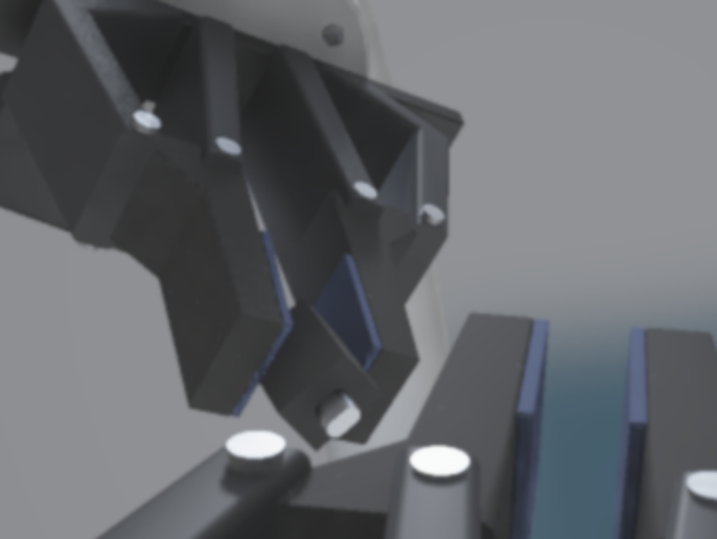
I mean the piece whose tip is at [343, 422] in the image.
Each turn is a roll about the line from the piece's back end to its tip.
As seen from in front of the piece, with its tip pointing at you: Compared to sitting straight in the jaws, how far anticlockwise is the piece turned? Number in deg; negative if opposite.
-30
